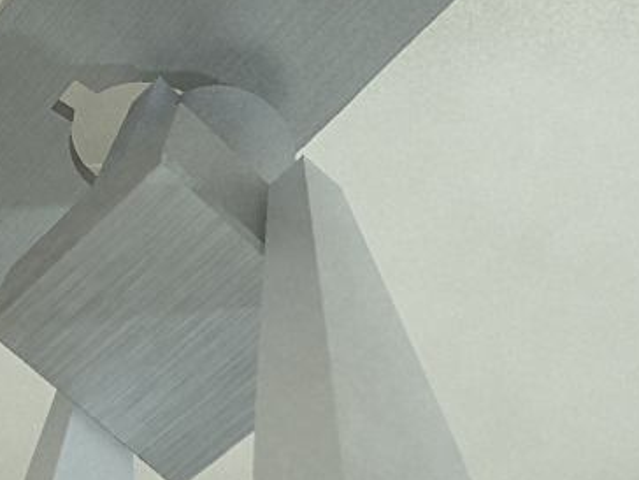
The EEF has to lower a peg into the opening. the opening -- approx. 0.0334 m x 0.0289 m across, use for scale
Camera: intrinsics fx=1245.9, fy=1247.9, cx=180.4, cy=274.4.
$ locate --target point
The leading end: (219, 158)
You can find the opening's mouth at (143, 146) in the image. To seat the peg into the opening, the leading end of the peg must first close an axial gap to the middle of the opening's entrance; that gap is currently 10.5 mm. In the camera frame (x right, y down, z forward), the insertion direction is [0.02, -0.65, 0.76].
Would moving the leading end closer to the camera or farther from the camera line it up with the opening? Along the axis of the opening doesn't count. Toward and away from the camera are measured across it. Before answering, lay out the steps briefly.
Leading end at (219, 158), opening at (143, 146)
Gap along the axis ≈ 10.5 mm
Pushed straight in, it lands at (219, 126)
Its miss has a component of 22.6 px closer to the camera
Scale that way ≈ 4.34 px/mm
Offset = 22.6 / 4.34 = 5.2 mm
So: Farther

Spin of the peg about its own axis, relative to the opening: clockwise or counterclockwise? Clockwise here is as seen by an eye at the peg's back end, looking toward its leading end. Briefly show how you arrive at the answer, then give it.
Across its leading end, its midline runs from (154, 97) to (281, 216)
Matched to the opening, that would run from (150, 102) to (286, 212)
So it's rolled about 4° clockwise
So: Clockwise

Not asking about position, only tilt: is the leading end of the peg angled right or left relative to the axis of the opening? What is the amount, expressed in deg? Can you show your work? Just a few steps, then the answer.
Leading end at (219, 158)
50 mm back along its center line: (182, 291)
If it were straight, that would be at (221, 347)
The difference has a component of 41.8 px left
At about 6.6 px/mm, that's 41.8 / 6.6 = 6.3 mm
Its back end leans asin(6.3 / 50) = 7° that way, so its leading end points right
So: Right, 7°

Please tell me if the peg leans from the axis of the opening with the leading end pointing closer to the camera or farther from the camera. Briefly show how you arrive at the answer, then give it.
If it were straight, the peg would be seen about 35° from end-on
It's seen about 24° from end-on
Its back end leans 35 - 24 = 11° closer to the camera, so its leading end points farther from the camera
So: Farther

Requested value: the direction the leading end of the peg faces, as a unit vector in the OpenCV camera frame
[0.14, -0.48, 0.87]
